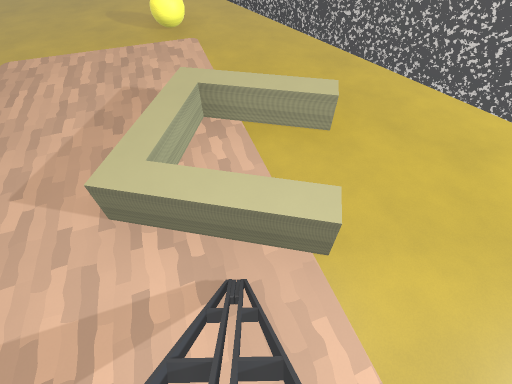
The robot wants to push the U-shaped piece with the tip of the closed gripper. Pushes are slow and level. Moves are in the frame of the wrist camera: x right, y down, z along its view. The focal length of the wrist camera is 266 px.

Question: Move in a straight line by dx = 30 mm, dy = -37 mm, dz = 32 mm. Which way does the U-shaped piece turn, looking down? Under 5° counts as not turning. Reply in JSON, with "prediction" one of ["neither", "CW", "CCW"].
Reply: {"prediction": "CCW"}

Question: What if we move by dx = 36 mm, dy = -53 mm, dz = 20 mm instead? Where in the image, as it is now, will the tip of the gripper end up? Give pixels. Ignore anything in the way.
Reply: [298, 184]

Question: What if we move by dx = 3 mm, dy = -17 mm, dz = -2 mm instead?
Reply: [242, 251]

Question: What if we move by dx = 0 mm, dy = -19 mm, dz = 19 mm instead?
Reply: [238, 241]
